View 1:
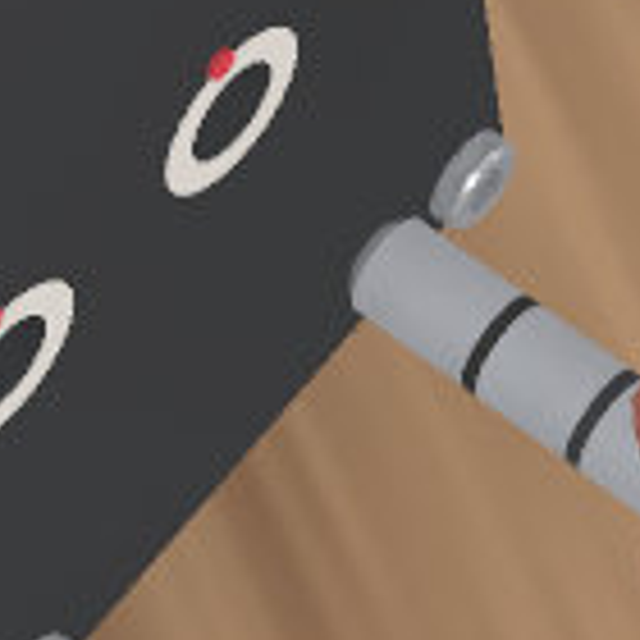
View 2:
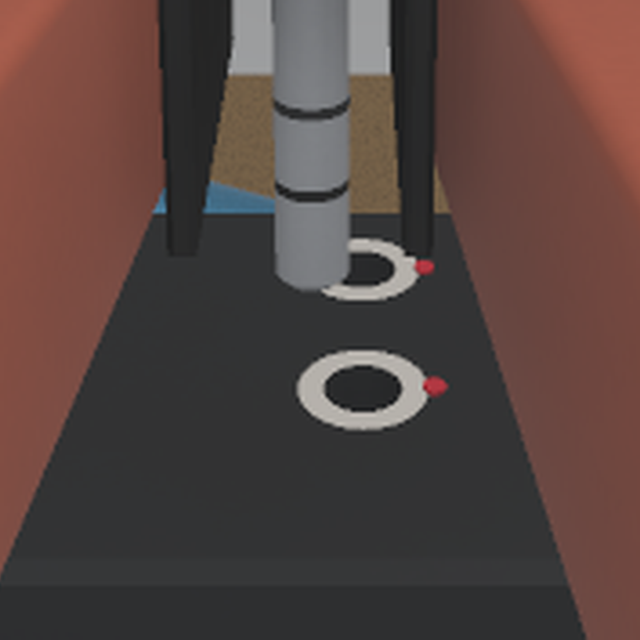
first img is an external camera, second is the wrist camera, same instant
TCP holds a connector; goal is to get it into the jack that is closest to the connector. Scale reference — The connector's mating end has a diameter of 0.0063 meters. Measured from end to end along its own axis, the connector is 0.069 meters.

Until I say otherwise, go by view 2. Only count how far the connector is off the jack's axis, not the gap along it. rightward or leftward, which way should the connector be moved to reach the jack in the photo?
rightward
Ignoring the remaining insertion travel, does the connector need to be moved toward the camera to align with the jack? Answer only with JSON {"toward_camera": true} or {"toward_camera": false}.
{"toward_camera": true}
